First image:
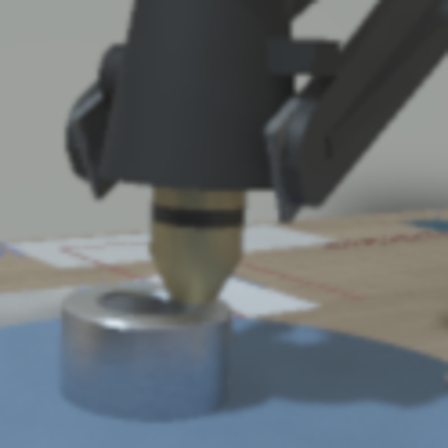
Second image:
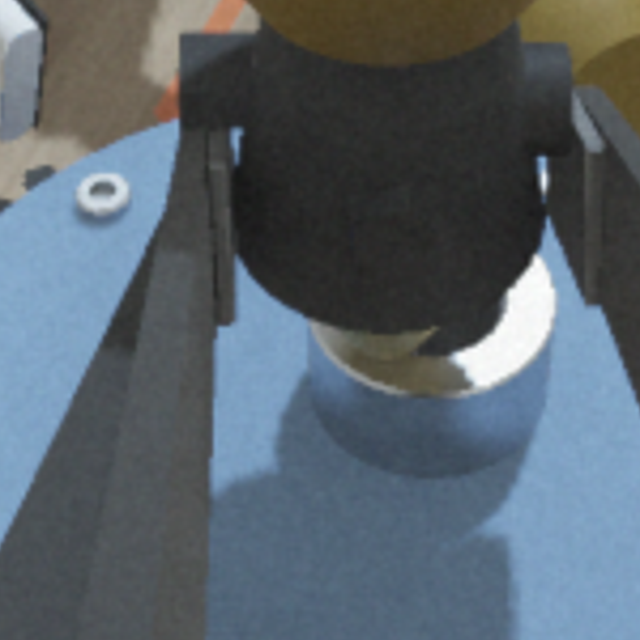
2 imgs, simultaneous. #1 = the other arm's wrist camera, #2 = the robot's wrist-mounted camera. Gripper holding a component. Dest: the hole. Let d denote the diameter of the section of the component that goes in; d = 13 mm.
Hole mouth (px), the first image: (147, 302)
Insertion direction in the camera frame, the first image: [-0.03, 0.97, 0.22]
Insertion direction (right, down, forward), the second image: [0.01, 0.70, 0.72]
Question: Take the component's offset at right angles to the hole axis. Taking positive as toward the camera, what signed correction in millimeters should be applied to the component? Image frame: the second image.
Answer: -4.9 mm
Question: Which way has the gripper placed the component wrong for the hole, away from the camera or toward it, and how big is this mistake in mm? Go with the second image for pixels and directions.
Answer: Toward the camera, 4.9 mm.
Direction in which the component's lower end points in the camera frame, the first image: [-0.03, 0.97, 0.22]
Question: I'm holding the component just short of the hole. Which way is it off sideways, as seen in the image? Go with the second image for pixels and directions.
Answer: Left.
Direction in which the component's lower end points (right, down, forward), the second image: [0.01, 0.70, 0.72]
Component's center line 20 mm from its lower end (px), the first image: (201, 153)
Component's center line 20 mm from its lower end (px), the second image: (387, 184)
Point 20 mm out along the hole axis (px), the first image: (154, 158)
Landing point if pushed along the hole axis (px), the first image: (192, 302)
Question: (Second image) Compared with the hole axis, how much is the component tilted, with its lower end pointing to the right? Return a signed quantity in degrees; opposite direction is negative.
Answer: 0
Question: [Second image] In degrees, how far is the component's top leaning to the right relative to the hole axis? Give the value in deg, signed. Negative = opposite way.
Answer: 0
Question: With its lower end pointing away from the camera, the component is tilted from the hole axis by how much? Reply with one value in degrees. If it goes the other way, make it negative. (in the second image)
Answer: 0
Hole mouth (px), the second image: (431, 295)
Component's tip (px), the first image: (192, 297)
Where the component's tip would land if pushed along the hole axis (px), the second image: (385, 335)
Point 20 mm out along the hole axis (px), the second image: (436, 150)
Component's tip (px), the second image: (385, 330)
